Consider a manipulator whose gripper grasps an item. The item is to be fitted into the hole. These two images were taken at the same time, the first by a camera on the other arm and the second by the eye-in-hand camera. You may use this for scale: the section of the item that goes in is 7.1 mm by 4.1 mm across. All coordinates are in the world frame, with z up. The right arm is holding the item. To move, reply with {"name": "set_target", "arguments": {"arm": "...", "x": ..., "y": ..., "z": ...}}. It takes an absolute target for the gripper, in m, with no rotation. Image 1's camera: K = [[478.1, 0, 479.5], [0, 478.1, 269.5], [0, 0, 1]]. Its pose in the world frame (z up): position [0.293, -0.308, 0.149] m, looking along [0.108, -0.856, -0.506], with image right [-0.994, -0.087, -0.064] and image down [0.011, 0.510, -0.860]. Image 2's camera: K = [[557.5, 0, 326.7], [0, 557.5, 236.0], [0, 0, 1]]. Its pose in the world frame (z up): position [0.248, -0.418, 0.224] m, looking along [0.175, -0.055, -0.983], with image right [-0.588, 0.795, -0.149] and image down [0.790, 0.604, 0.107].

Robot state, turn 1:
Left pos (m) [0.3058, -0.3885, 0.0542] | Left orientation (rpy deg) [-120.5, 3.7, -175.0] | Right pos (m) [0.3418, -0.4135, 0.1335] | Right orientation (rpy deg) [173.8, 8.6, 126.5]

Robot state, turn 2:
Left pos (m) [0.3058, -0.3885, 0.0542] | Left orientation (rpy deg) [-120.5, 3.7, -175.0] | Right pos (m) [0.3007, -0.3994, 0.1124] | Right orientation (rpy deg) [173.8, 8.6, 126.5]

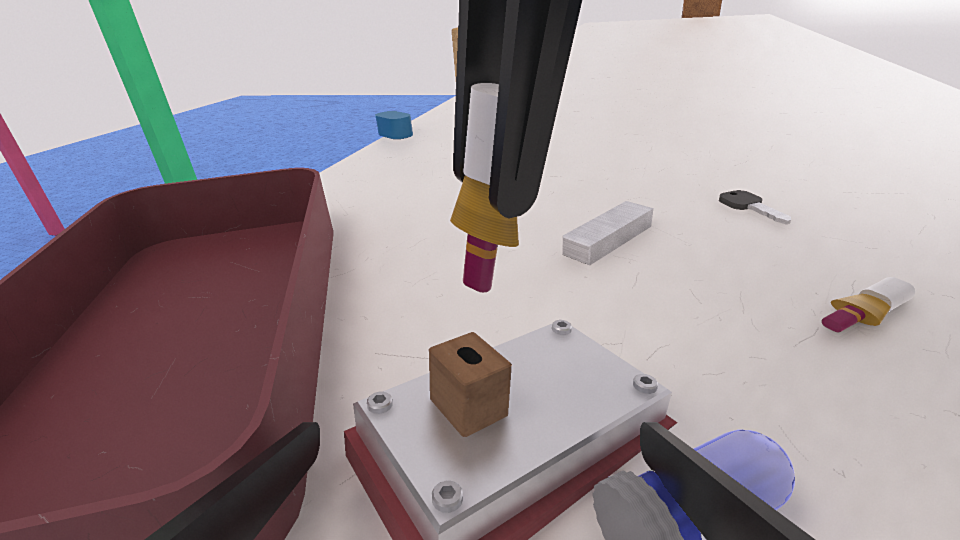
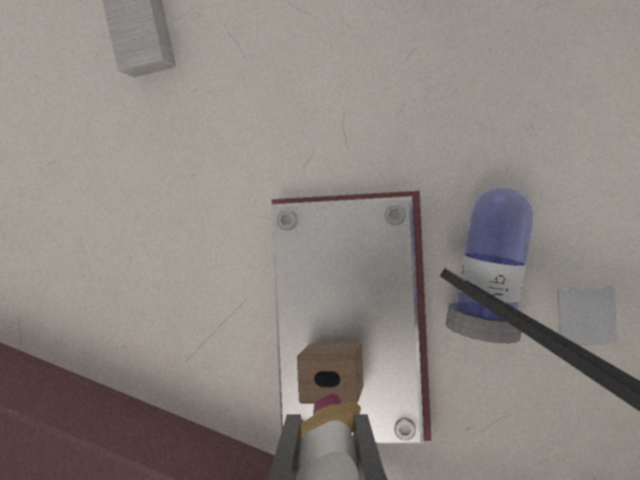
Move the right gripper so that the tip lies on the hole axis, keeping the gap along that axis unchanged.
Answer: {"name": "set_target", "arguments": {"arm": "right", "x": 0.3023, "y": -0.4025, "z": 0.1123}}

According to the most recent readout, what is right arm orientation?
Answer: [173.8, 8.6, 126.5]
